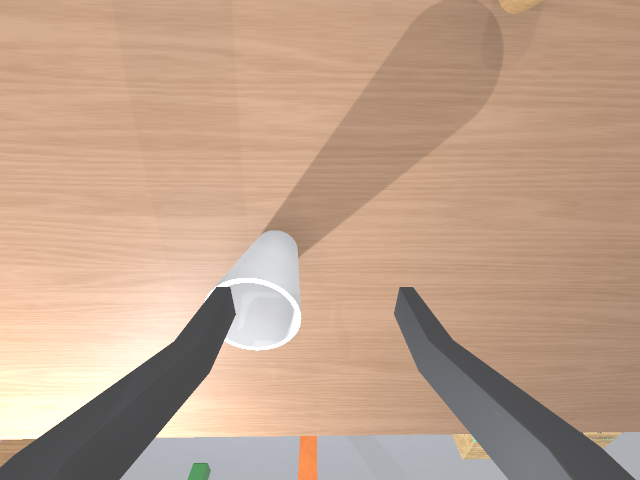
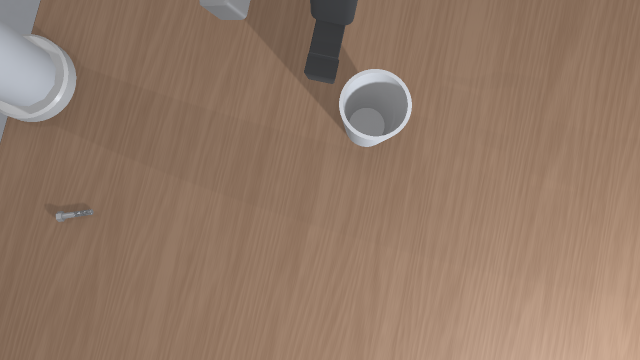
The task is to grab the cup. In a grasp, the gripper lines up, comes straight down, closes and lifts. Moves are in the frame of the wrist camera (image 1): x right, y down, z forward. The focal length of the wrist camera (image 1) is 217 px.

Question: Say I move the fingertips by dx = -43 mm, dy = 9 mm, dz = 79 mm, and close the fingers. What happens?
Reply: It's held firmly, and lifts cleanly.
